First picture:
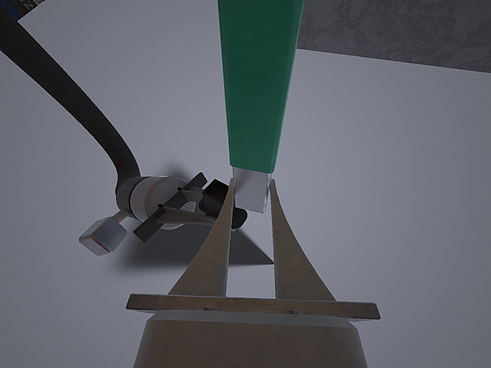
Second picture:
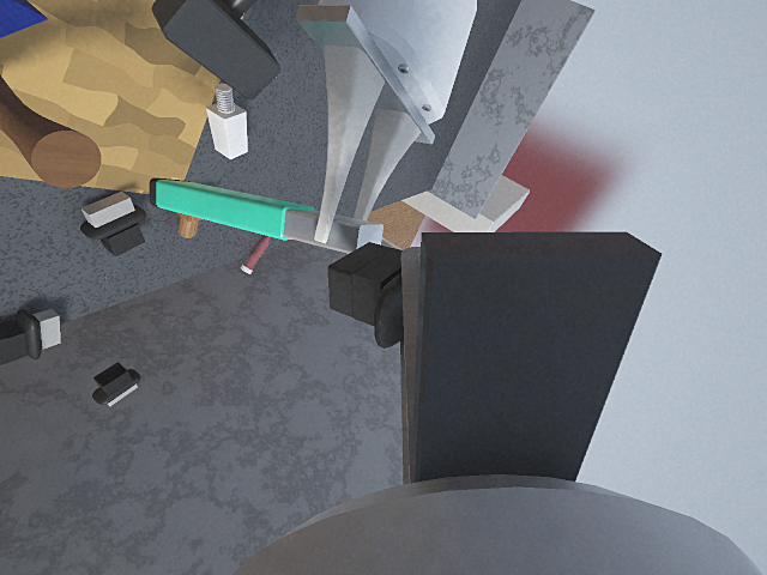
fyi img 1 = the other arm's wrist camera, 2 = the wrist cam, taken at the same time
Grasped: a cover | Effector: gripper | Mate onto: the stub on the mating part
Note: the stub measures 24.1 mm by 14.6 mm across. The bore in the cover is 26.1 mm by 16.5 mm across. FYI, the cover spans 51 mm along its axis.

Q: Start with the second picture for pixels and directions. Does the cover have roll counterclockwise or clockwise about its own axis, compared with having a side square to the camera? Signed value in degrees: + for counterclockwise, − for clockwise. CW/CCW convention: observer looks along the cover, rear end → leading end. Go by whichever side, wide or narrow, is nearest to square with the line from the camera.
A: 33
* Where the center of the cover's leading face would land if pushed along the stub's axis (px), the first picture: (220, 185)
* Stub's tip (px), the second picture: (370, 239)
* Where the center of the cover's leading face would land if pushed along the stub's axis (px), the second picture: (331, 269)
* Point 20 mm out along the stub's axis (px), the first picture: (250, 216)
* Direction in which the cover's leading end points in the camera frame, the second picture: [-0.85, -0.27, 0.45]

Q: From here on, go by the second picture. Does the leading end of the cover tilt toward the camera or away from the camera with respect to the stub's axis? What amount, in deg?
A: 2° away

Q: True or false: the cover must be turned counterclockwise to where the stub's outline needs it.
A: False

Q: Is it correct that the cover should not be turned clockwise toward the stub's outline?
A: No
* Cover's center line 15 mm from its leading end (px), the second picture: (381, 284)
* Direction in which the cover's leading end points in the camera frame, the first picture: [0.05, -0.64, -0.77]
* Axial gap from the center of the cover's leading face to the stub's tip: 9.5 mm
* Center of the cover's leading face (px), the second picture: (350, 274)
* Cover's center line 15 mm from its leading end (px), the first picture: (222, 201)
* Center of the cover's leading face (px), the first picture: (221, 192)
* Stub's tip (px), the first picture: (251, 203)
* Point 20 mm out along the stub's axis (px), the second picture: (407, 248)
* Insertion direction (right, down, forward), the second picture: [-0.88, -0.25, 0.41]

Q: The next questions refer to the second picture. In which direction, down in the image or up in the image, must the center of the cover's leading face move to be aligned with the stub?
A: Up

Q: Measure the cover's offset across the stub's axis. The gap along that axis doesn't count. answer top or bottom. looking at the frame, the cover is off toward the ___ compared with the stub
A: bottom

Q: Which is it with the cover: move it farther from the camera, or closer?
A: Move it farther from the camera, 27.4 mm.

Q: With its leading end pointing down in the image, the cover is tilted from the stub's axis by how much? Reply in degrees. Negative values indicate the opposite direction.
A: -1
